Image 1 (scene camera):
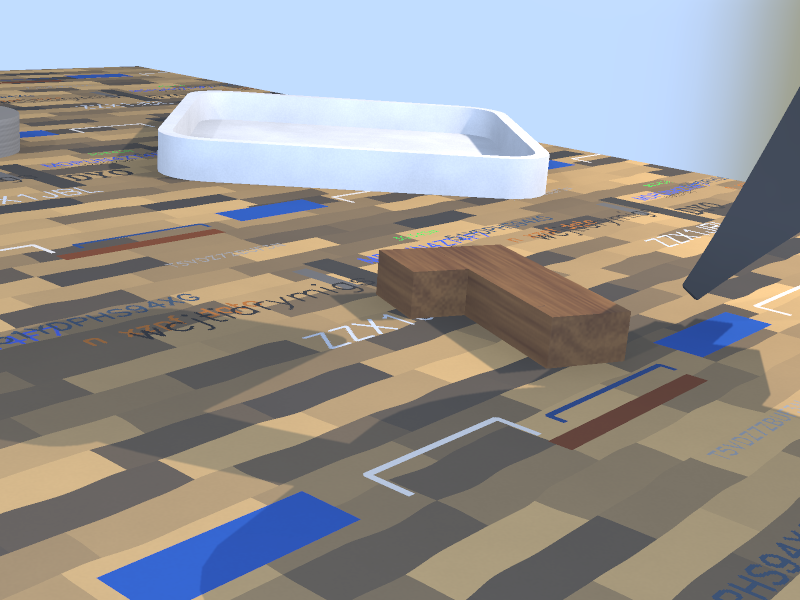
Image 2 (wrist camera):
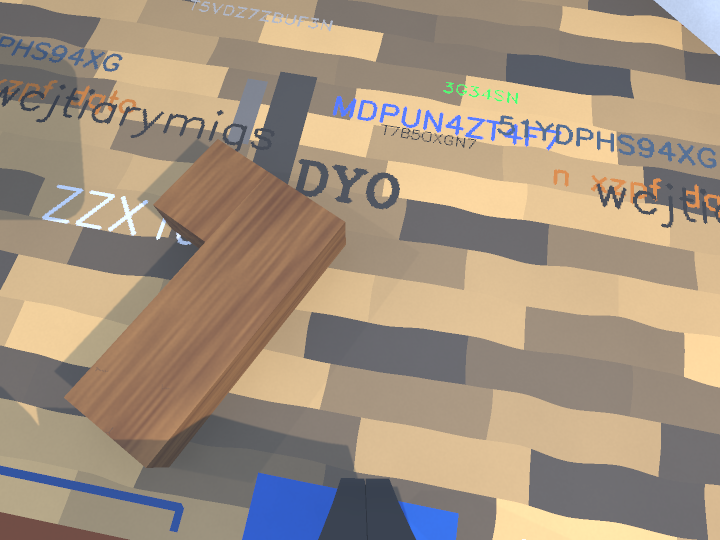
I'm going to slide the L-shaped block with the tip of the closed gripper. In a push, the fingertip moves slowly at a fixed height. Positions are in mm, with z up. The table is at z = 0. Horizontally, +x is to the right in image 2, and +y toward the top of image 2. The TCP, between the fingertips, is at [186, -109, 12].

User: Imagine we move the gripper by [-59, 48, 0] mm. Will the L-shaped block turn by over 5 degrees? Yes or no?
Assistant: Yes
